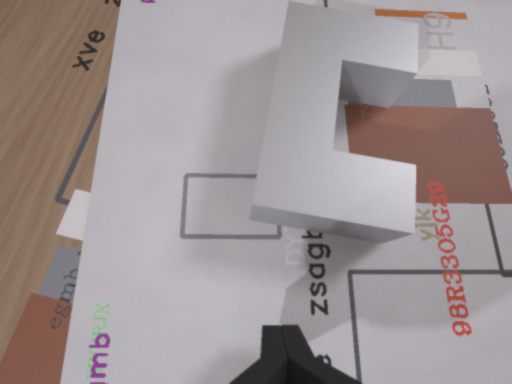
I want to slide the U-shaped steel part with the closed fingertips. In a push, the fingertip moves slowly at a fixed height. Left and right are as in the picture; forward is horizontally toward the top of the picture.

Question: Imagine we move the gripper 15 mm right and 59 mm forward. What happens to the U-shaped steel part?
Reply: It slides along with almost no turn.

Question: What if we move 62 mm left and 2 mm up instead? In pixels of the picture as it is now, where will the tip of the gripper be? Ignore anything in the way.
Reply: (119, 348)

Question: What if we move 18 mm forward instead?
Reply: (278, 298)

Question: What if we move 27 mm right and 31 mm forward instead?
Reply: (340, 266)
